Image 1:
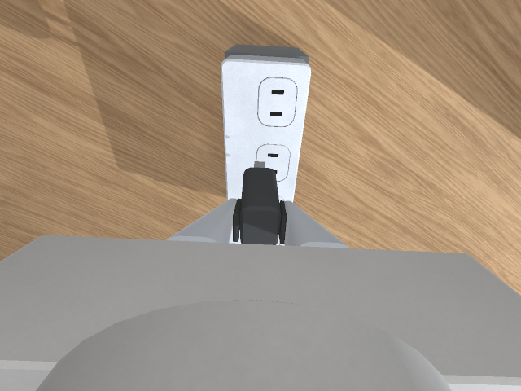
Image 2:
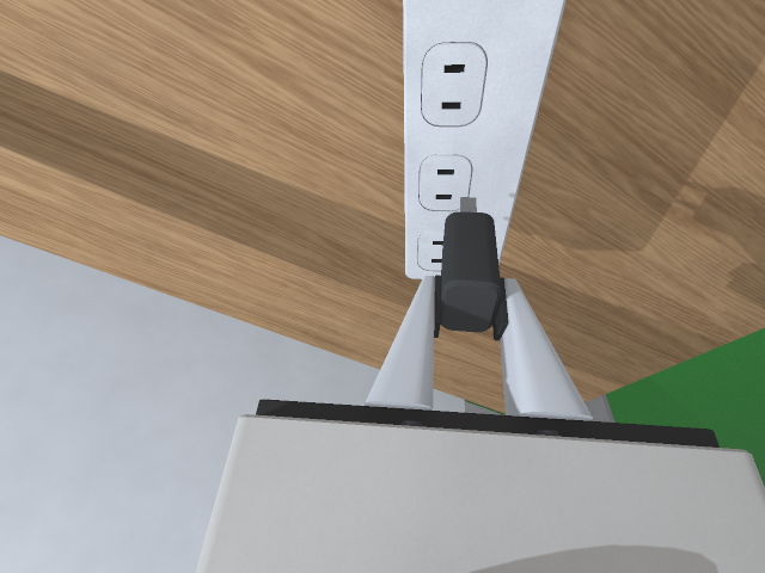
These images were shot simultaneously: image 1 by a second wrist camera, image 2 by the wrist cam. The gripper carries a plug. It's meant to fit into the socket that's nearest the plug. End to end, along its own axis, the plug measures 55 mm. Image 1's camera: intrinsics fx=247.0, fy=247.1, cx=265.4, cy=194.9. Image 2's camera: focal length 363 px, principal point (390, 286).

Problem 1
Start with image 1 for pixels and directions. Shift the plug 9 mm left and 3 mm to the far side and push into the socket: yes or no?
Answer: No. That move goes the wrong way. Swing the plug's back end 2° left, pivoting on its tip. Move the plug 9 mm right and 3 mm to the far side. Then push it straight in.
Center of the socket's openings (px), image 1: (272, 163)
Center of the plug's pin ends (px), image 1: (258, 171)
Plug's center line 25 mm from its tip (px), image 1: (259, 193)
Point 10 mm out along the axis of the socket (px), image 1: (272, 170)
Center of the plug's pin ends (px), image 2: (466, 211)
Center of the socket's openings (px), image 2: (444, 184)
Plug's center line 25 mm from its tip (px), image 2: (467, 249)
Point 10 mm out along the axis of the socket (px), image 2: (445, 197)
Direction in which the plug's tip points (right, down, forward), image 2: [0.13, -0.73, 0.67]
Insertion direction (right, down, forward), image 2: [0.09, -0.73, 0.68]
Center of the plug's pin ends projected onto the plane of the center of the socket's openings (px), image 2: (464, 190)
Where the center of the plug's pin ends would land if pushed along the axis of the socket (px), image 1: (259, 159)
